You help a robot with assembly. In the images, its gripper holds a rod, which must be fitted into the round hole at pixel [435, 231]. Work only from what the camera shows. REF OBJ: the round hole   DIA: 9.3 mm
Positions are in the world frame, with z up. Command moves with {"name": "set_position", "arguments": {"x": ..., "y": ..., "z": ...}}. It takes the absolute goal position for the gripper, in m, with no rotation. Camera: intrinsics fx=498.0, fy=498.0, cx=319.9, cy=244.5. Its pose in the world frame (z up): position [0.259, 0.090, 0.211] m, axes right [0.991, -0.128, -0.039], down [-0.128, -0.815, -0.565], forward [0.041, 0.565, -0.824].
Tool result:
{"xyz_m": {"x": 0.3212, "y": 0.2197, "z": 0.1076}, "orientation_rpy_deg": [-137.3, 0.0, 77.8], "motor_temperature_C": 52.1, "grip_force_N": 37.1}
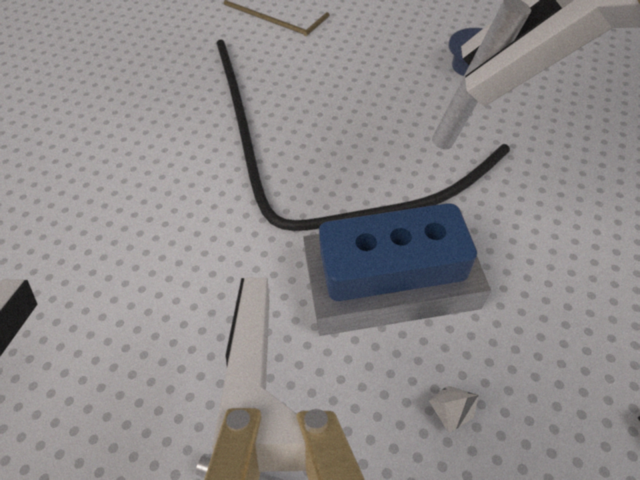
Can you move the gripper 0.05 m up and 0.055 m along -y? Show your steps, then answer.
Now at {"x": 0.3212, "y": 0.2197, "z": 0.1076}
Move by {"x": 0.0000, "y": -0.0550, "z": 0.0500}
x: 0.3212 + 0.0000 = 0.3212
y: 0.2197 - 0.0550 = 0.1647
z: 0.1076 + 0.0500 = 0.1576
Final answer: {"name": "set_position", "arguments": {"x": 0.3212, "y": 0.1647, "z": 0.1576}}
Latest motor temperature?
52.1 C
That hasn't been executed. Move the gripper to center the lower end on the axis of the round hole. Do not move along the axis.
{"name": "set_position", "arguments": {"x": 0.3222, "y": 0.2087, "z": 0.1076}}
